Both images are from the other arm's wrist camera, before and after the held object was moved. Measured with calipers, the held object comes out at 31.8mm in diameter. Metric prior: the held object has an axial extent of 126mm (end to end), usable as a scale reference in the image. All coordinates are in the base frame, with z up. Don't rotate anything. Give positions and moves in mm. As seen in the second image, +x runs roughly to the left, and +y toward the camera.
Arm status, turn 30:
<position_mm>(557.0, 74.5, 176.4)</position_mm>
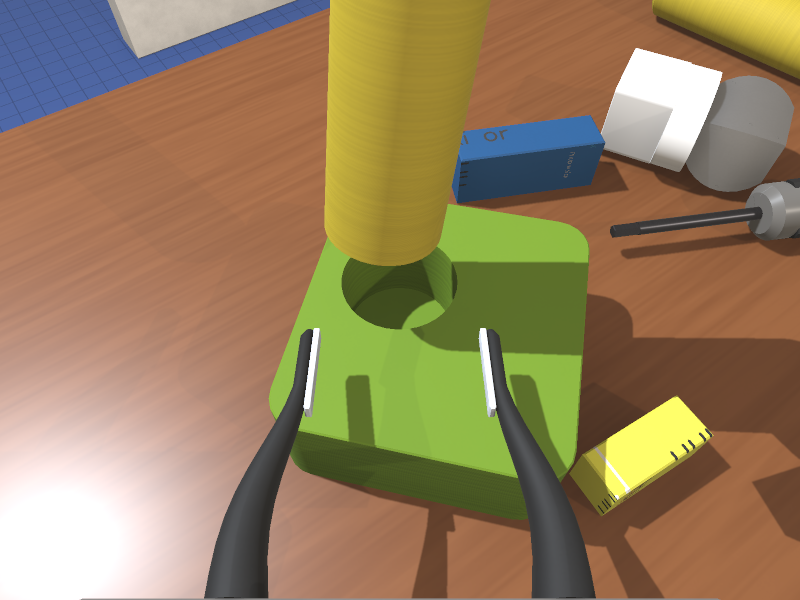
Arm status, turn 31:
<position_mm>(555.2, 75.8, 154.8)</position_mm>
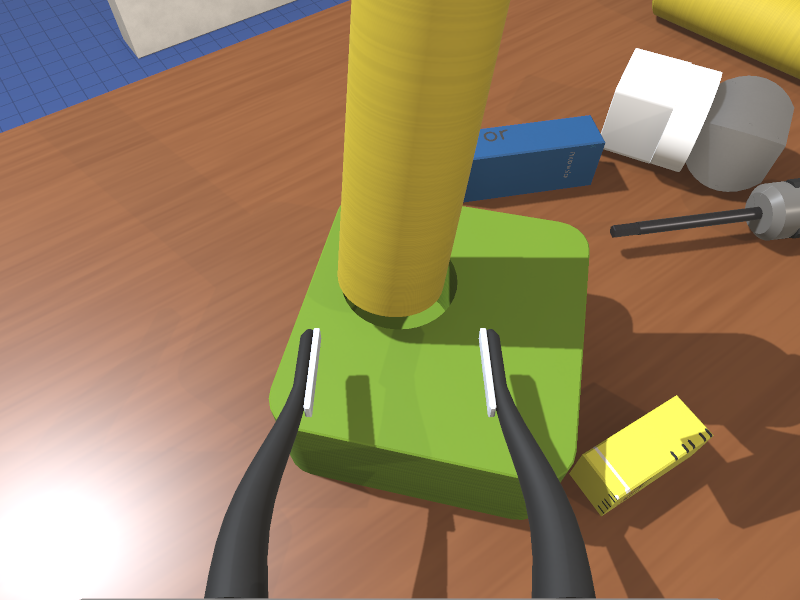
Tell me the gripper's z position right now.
154.8 mm
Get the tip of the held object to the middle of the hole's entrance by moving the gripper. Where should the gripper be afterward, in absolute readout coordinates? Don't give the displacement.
(552.9, 69.9, 147.8)
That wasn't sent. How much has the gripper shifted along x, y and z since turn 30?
(-1.8, 1.3, -21.6)
